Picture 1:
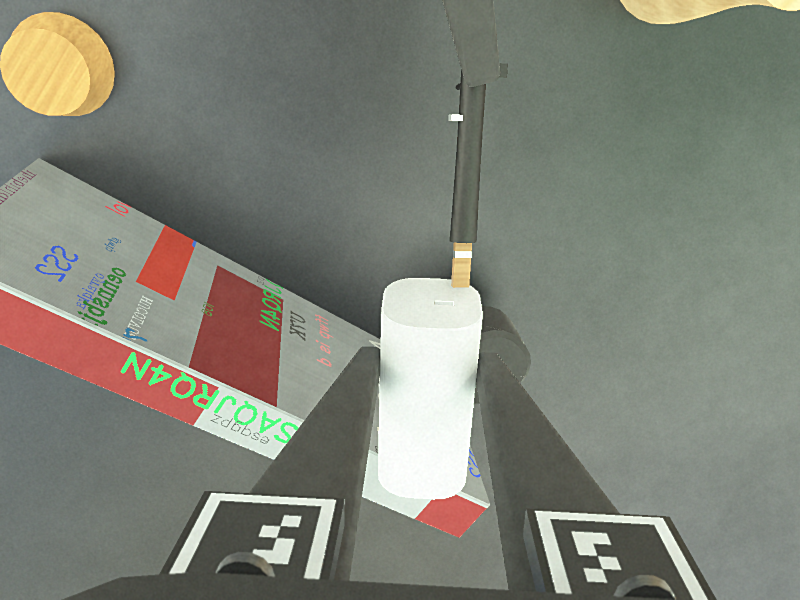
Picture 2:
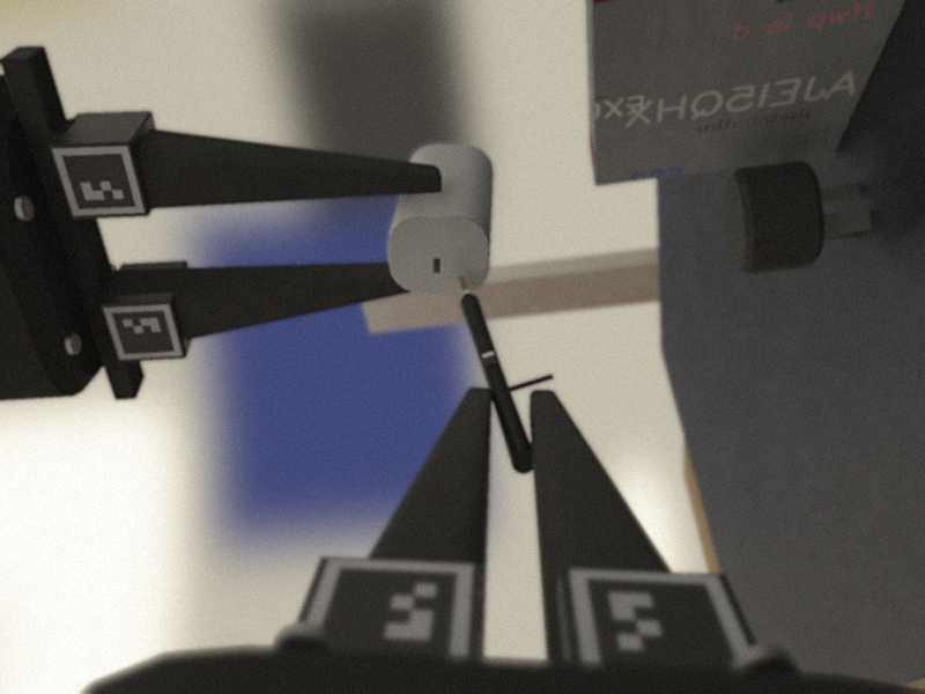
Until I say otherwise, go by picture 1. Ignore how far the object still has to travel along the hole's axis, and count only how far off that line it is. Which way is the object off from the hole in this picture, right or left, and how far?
Right, 3 mm
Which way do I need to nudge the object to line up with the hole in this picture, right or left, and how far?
Left, 3 mm
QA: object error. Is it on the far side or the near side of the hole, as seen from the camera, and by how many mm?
Far side, 6 mm
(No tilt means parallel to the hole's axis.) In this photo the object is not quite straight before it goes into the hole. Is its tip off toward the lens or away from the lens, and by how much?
Toward the lens, 13°
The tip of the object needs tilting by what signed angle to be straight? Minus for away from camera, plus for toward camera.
-13°
